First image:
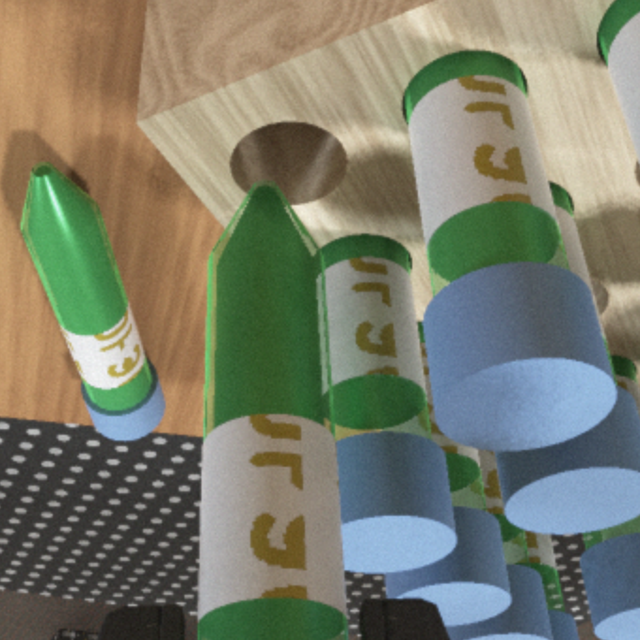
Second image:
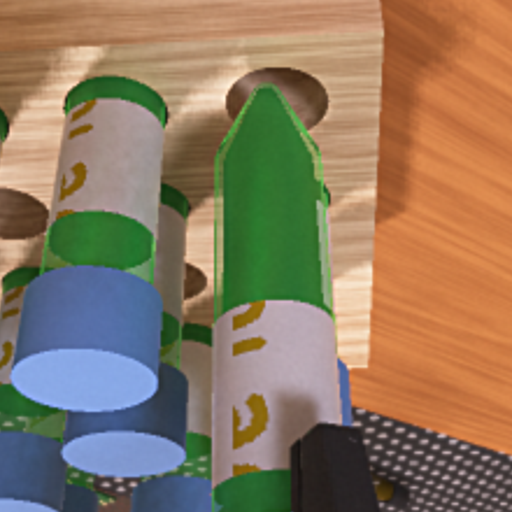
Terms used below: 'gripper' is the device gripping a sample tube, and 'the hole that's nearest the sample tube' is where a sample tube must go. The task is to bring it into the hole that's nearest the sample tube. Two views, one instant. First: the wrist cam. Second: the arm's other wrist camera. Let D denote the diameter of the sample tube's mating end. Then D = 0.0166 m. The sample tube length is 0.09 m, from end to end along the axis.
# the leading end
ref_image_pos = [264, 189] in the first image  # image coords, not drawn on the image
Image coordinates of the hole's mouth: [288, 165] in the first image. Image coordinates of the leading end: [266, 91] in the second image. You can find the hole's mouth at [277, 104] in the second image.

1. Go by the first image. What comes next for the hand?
Move the sample tube 4 mm right and 3 mm to the near side. Then guide it straight in.
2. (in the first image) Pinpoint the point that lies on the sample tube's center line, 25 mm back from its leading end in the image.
[267, 321]
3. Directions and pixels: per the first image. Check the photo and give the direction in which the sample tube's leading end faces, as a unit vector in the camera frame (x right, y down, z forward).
[-0.03, -0.80, 0.60]
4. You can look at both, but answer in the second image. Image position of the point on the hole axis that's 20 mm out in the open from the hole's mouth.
[279, 197]
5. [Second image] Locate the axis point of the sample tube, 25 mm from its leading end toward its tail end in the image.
[270, 213]
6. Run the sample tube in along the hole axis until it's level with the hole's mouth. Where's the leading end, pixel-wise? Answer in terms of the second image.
[266, 84]
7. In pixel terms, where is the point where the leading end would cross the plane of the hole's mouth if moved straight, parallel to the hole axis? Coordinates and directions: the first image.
[264, 182]
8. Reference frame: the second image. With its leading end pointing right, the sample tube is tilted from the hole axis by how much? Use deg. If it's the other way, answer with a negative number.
-1
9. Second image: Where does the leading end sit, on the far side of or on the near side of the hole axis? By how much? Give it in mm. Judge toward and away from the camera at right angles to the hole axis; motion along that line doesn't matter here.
5 mm to the near side
